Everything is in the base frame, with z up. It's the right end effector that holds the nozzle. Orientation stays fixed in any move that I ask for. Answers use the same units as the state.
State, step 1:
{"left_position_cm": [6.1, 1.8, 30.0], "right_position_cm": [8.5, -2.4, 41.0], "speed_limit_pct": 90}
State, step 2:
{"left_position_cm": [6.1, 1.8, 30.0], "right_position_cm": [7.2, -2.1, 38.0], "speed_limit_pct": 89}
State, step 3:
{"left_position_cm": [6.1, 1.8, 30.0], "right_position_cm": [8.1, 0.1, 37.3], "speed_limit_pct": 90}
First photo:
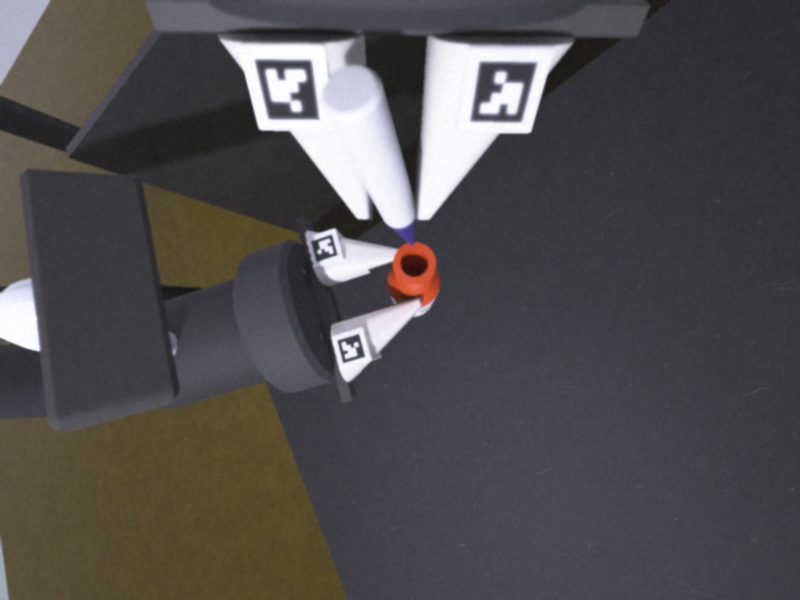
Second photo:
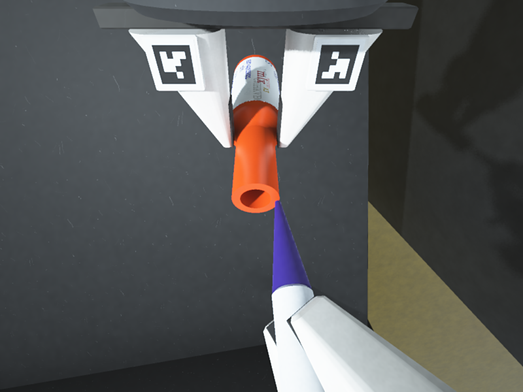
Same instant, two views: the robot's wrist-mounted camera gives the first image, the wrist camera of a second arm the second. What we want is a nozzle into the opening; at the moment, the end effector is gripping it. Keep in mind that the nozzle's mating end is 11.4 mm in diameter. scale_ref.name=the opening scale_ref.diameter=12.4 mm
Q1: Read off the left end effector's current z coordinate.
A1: 30.0 cm

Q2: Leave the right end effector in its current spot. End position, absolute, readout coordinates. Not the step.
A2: [8.1, 0.1, 37.3]
